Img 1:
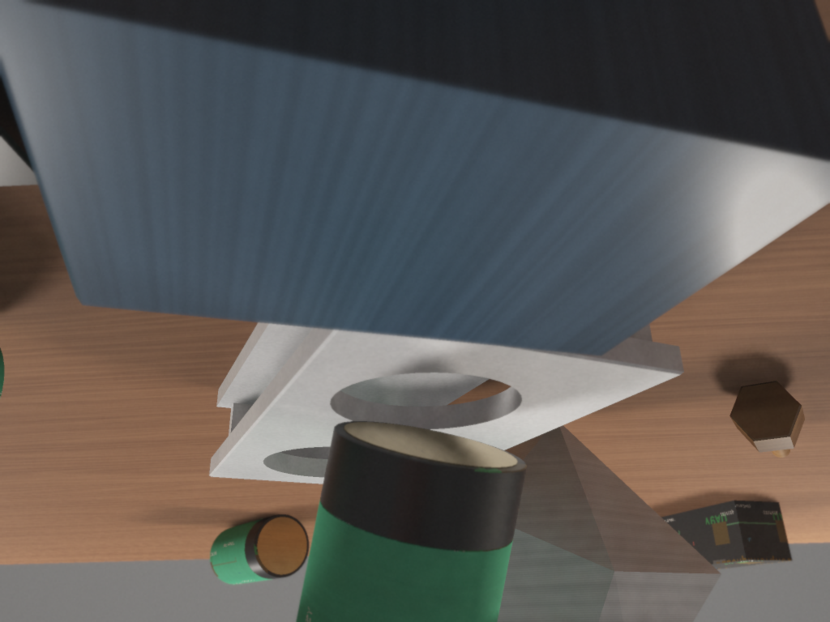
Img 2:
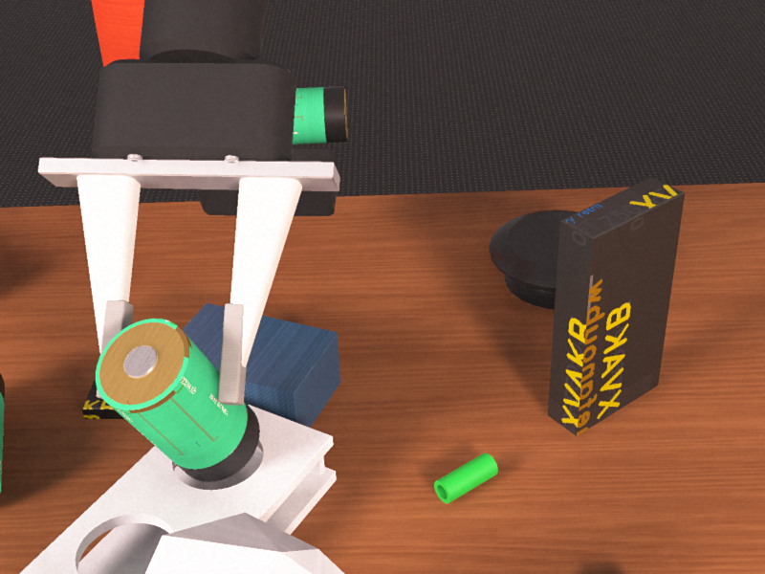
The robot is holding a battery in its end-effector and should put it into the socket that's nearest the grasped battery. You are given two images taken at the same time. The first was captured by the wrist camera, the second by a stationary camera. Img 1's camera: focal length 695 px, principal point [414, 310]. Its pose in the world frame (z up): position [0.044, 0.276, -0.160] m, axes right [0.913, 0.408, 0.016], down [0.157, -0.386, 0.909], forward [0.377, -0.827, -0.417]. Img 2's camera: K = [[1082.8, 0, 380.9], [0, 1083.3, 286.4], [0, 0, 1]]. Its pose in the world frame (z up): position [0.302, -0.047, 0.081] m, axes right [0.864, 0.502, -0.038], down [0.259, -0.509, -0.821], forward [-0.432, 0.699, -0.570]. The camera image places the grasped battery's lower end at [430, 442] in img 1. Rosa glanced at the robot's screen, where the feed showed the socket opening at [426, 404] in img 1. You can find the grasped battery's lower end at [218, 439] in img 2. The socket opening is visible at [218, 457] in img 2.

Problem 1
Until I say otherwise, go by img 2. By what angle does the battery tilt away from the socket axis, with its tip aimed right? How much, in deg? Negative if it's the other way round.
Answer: 19

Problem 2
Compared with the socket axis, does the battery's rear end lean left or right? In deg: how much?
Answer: 19° left

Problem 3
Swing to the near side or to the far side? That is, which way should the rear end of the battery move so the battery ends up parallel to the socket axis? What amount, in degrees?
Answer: 18° to the far side

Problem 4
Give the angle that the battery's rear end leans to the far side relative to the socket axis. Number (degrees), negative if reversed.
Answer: -18

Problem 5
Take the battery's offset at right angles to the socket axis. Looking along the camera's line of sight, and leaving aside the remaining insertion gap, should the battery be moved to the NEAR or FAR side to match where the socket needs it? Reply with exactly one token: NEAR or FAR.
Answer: NEAR

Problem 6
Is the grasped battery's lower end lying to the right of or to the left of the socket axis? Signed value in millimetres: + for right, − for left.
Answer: 1.1

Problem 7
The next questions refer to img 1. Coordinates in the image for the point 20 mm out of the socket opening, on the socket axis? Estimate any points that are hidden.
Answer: [428, 522]

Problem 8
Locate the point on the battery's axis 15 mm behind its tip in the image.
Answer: [413, 530]

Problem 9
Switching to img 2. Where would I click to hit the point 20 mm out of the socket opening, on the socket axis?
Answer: [211, 416]

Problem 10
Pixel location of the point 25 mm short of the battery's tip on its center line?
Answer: [189, 410]

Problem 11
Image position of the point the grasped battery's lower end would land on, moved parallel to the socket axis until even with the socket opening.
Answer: [220, 454]

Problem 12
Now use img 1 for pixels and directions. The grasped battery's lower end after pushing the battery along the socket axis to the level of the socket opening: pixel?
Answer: [429, 401]

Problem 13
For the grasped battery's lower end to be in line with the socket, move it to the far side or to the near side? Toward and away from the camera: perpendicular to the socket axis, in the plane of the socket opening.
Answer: Far side

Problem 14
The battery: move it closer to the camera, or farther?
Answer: Farther
